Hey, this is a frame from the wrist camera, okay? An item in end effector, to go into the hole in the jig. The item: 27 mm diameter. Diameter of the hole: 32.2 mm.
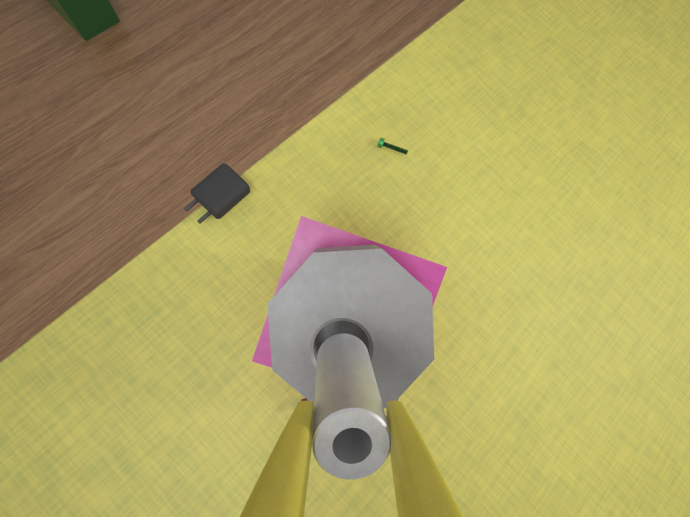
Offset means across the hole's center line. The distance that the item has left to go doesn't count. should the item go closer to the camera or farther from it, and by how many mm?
farther from the camera, 1.2 mm
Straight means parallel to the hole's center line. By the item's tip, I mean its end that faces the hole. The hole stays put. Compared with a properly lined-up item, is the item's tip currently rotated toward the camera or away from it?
The tip is rotated 4.4° toward the camera.
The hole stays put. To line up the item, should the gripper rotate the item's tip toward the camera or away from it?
Rotate the tip 4.4° away from the camera.
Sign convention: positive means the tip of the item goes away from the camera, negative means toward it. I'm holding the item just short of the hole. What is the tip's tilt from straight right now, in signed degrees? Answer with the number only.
-4.4
